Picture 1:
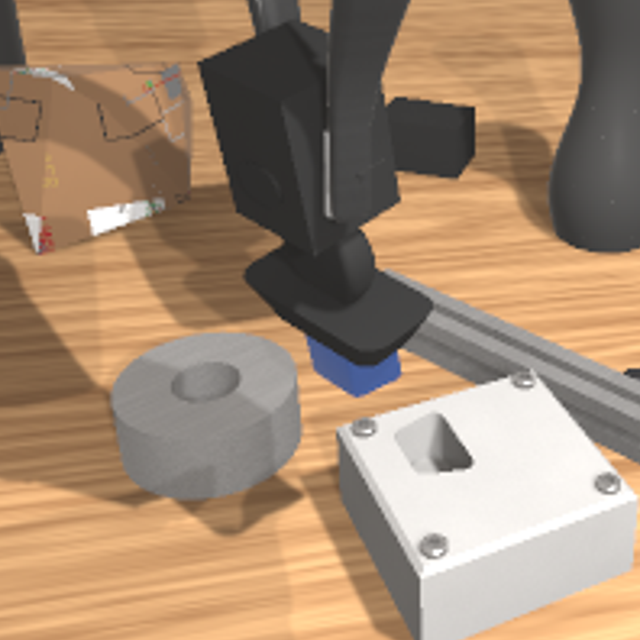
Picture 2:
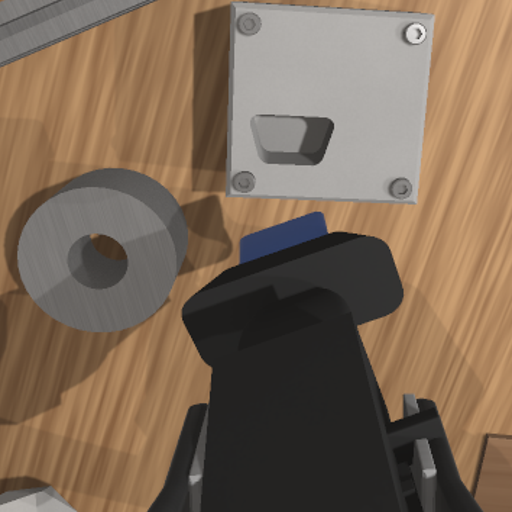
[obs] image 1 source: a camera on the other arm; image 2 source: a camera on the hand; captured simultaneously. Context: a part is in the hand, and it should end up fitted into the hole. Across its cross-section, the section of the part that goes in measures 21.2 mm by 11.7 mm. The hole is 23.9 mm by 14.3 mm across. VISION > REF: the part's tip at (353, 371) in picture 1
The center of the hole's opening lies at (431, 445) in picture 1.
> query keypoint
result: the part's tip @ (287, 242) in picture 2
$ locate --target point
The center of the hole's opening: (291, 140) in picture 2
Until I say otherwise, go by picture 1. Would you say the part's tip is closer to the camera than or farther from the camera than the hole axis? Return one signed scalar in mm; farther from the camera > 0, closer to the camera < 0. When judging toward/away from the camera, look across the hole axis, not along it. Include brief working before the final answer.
Picture 1: leading end at (353, 371), hole at (431, 445)
Picture 2: leading end at (287, 242), hole at (291, 140)
Let g be the gap along the axis, d the offset away from picture 1's camera, and s the offset to the right in picture 1
s ≈ -17.4 mm
In picture 1 it looks 17.6 mm out along the axis: 0.77 g + 0.64 d + 0.03 s = 17.6
In picture 2 it looks -0.3 mm across the axis (right is positive): -0.93 d + 0.36 s = -0.3
Solving: g = 28.9 mm, d = -6.4 mm
So: -6.4
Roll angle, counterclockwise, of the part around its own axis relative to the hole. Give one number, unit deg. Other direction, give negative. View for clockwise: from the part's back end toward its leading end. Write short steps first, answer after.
Across its leading end, its midline runs from (334, 385) to (372, 357)
Matched to the hole, that would run from (330, 380) to (376, 362)
So it's rolled about 22° counterclockwise
So: 22
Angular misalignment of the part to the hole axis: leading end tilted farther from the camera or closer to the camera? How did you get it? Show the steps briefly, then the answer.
If it were straight, the part would be seen about 54° from end-on
It's seen about 48° from end-on
Its back end leans 54 - 48 = 6° closer to the camera, so its leading end points farther from the camera
So: farther
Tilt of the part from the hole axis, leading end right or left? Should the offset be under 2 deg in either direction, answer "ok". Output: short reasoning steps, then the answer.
Leading end at (353, 371)
50 mm back along its center line: (316, 192)
If it were straight, that would be at (342, 175)
The difference has a component of 26.1 px left
At about 5.06 px/mm, that's 26.1 / 5.06 = 5.2 mm
Its back end leans asin(5.2 / 50) = 6° that way, so its leading end points right
So: right
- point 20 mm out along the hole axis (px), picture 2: (291, 159)
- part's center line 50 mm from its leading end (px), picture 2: (305, 402)
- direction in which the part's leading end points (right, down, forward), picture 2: [-0.12, -0.34, 0.93]
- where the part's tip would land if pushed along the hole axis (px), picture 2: (289, 202)
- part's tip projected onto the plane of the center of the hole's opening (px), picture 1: (359, 468)
